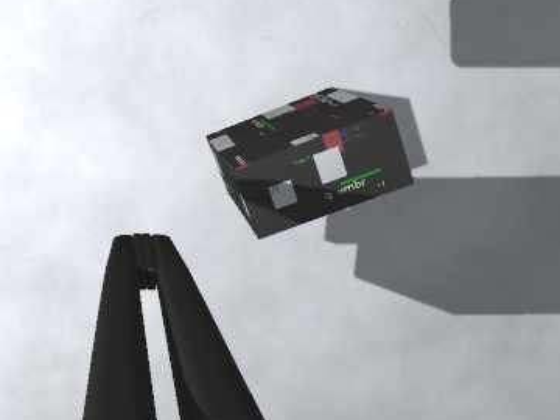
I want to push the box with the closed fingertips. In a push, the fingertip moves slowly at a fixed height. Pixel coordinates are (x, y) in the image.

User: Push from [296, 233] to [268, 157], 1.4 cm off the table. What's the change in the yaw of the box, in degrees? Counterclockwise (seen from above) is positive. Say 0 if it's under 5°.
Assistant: -28
